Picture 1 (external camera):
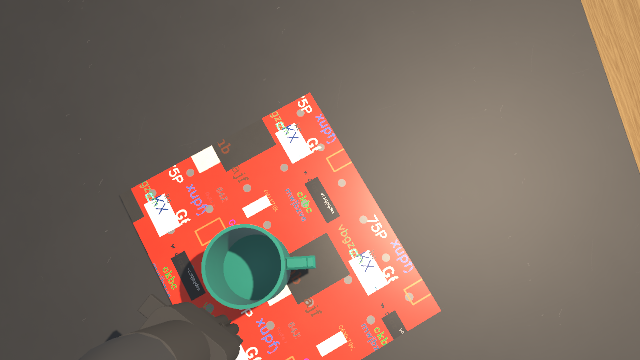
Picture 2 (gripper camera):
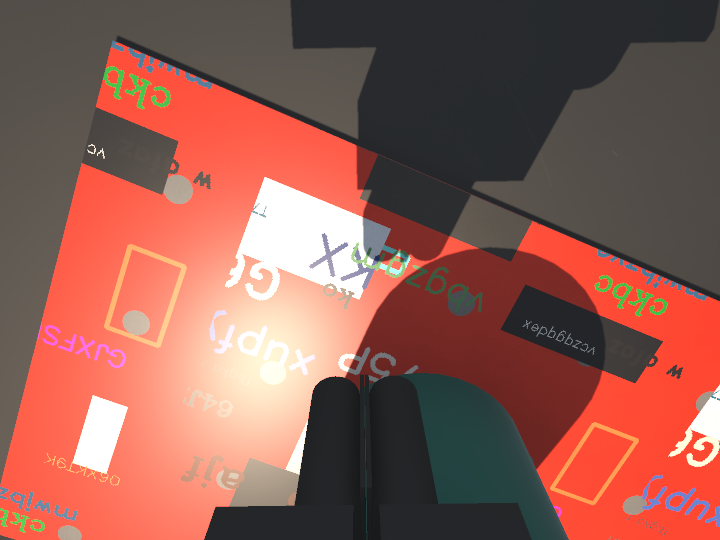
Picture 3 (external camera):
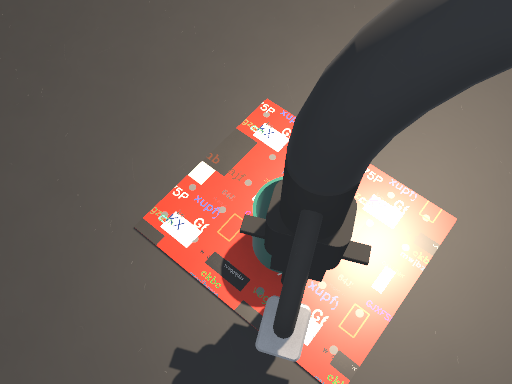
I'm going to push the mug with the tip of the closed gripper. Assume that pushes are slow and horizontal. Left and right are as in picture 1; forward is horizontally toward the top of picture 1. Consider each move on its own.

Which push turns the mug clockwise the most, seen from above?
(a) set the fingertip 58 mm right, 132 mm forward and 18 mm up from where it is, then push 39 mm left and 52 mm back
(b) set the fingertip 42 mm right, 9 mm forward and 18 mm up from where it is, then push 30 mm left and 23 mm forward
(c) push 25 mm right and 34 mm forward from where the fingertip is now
(b)
